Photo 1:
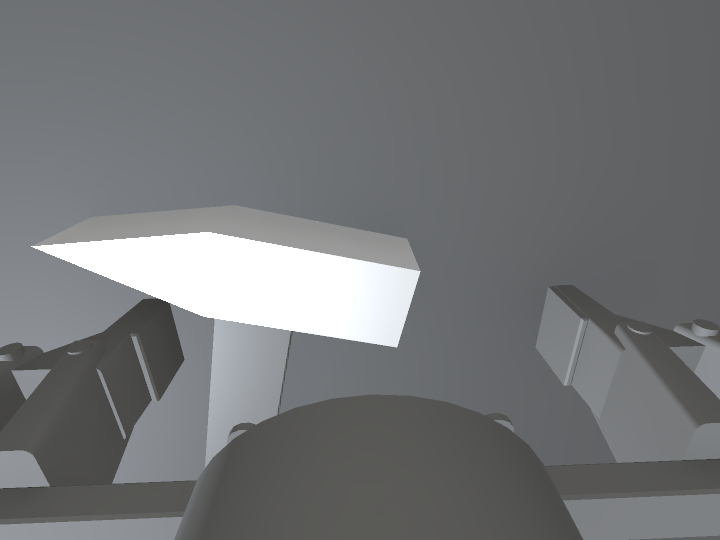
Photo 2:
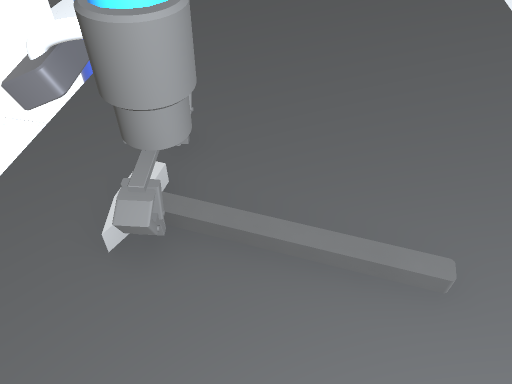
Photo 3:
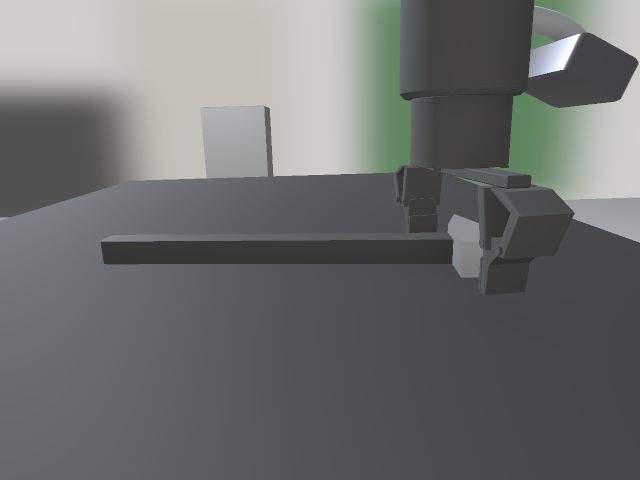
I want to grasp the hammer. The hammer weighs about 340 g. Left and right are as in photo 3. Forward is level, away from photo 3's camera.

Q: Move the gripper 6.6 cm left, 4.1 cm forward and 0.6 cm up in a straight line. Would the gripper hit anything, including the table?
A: No.
